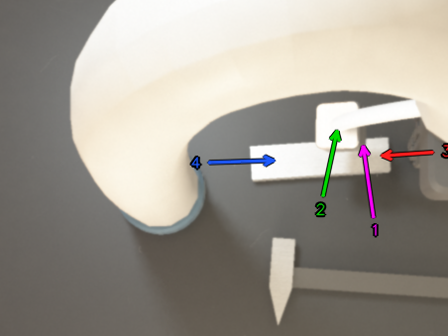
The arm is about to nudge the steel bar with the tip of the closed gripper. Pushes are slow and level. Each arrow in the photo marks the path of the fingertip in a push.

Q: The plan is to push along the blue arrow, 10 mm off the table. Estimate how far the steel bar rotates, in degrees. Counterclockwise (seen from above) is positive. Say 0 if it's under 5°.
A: 0
